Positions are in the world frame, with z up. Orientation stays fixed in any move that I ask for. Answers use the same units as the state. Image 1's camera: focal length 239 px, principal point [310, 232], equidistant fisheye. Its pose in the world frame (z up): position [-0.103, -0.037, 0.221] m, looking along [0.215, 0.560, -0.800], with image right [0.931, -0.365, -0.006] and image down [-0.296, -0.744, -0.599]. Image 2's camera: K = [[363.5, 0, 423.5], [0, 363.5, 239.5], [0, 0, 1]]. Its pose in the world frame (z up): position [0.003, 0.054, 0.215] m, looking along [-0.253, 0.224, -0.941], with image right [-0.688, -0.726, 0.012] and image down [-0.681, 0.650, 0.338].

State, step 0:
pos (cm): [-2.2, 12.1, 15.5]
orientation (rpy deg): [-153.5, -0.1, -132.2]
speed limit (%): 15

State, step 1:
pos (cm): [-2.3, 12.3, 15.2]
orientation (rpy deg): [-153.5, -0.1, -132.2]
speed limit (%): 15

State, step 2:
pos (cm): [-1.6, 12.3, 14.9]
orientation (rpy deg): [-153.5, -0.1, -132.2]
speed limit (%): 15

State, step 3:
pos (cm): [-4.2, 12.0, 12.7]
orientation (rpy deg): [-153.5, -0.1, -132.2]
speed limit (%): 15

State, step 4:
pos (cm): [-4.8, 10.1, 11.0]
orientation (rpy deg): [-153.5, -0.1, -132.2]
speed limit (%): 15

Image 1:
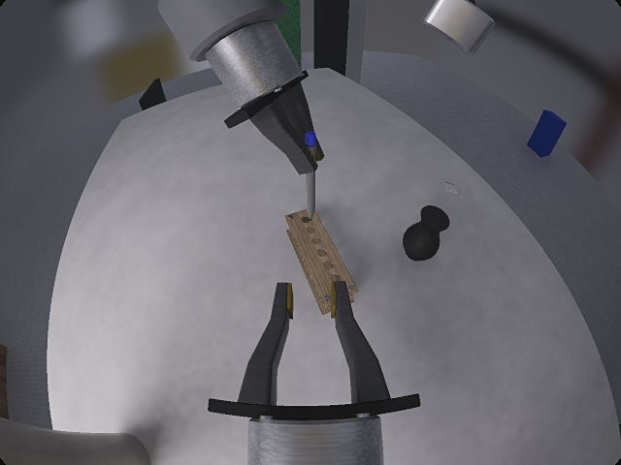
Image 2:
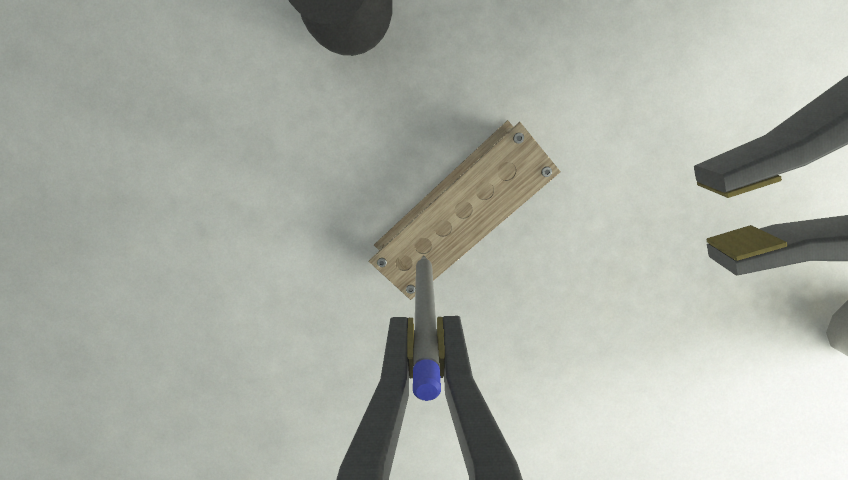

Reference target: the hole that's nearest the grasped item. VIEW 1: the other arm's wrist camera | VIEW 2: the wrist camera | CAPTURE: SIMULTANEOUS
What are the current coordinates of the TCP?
[-4.8, 10.1, 11.0]
